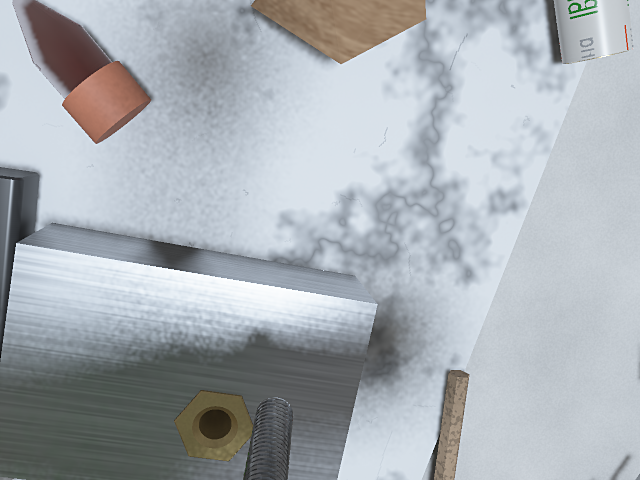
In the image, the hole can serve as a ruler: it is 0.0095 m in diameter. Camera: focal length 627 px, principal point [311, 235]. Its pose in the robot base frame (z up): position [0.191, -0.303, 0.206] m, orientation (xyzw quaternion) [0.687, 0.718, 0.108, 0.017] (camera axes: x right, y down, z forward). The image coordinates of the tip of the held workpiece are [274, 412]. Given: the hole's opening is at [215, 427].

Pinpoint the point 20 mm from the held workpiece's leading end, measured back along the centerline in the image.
[265, 475]
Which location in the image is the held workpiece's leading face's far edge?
[275, 428]
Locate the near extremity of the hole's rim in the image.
[214, 412]
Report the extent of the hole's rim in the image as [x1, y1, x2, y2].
[198, 412, 231, 442]
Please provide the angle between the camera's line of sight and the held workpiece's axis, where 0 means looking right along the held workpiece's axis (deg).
33°
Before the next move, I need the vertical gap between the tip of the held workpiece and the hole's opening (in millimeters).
48 mm
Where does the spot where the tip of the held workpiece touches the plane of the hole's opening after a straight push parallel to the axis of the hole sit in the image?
[263, 336]
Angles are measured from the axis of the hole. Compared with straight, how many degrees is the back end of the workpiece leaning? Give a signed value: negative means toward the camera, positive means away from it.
+7°
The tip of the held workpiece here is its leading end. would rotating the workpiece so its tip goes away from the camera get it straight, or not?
yes
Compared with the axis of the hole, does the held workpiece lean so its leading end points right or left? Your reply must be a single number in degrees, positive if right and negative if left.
+8
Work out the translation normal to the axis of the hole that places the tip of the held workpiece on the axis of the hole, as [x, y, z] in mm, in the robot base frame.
[27.7, -12.9, 0.0]
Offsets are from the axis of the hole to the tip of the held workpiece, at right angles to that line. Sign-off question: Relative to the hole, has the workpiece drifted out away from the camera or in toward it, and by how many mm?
In toward the camera, 27 mm
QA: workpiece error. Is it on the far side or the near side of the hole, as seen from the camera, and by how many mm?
Near side, 27 mm
